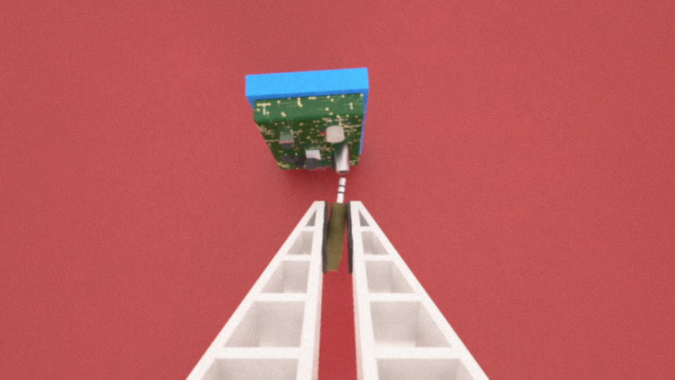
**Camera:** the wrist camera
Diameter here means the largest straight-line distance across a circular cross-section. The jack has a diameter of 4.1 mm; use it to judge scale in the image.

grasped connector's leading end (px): (342, 178)
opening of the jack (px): (342, 171)
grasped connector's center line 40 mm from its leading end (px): (332, 255)
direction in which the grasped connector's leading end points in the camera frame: [0.13, -0.96, 0.26]
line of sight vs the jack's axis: 73.4°
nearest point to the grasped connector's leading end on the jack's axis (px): (343, 174)
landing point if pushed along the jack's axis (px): (342, 175)
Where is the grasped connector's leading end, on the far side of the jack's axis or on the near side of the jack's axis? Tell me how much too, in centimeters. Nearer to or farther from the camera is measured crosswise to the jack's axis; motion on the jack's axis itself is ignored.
far side, 0.71 cm
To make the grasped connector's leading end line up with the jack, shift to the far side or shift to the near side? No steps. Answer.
near side
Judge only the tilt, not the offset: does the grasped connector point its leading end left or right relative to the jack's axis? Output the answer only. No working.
right
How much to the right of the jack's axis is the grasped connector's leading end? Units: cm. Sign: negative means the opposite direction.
-0.02
